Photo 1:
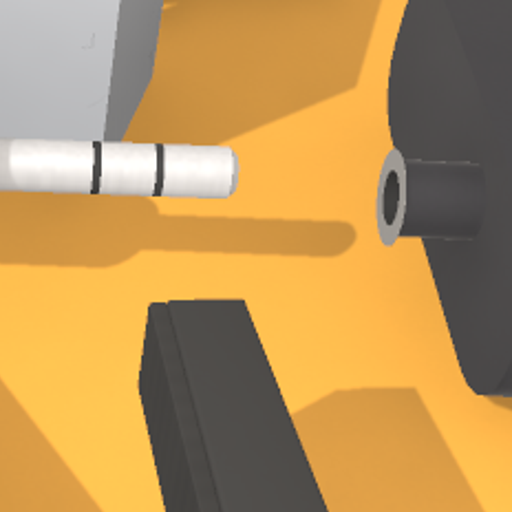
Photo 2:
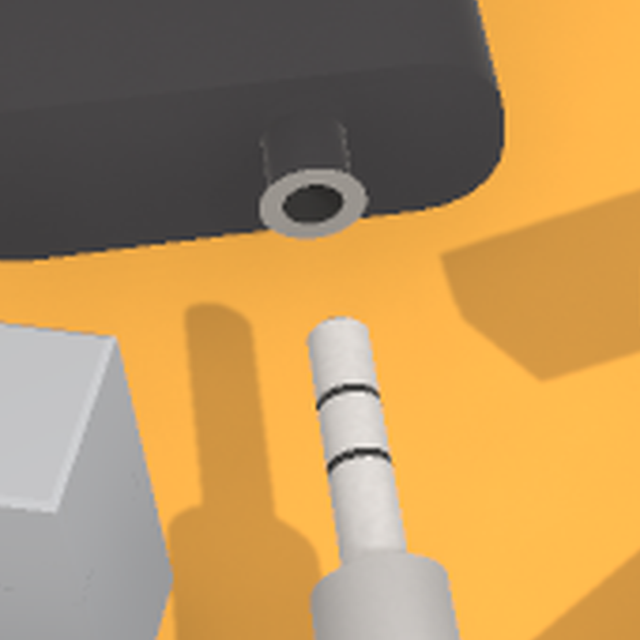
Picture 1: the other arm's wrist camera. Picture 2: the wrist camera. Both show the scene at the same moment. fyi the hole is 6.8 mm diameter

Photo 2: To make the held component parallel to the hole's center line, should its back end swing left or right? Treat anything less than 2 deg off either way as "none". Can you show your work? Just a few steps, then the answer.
Tip at (336, 329)
30 mm back along its center line: (379, 590)
If it were straight, that would be at (375, 590)
The difference has a component of 3.7 px right
At about 10.9 px/mm, that's 3.7 / 10.9 = 0.3 mm
Its back end leans asin(0.3 / 30) = 1° that way, so its tip points left
=> none
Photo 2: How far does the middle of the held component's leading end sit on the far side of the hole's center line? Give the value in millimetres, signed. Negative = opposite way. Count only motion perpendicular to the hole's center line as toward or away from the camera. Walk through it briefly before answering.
Photo 2: tip at (336, 329), hole at (313, 204)
Photo 1: tip at (235, 173), hole at (391, 197)
Let g be the gap along the axis, d the offset away from photo 2's camera, and s the offset to the right in photo 2
s ≈ 0.5 mm
In photo 2 it looks 13.1 mm out along the axis: 0.77 g + 0.64 d = 13.1
In photo 1 it looks -2.1 mm across the axis (down is positive): 0.8 d + 0.6 s = -2.1
Solving: g = 19.5 mm, d = -3.0 mm
=> -3.0
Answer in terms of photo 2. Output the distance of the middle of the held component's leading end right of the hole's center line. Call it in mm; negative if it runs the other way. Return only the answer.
0.5
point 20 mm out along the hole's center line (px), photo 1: (227, 190)
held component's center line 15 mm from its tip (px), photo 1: (111, 168)
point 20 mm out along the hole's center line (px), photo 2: (334, 350)
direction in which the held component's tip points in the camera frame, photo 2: [-0.21, -0.73, 0.65]
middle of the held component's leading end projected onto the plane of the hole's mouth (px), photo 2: (314, 186)
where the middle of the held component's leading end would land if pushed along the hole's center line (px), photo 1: (397, 180)
